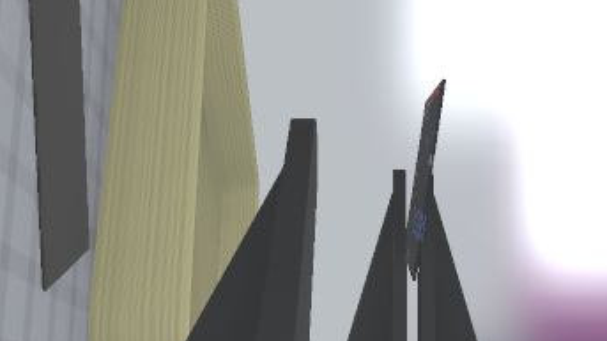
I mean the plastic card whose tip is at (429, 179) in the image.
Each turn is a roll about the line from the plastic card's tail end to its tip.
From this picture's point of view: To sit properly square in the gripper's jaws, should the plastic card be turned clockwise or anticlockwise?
Anticlockwise

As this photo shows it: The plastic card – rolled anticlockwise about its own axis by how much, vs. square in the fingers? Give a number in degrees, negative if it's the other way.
-9
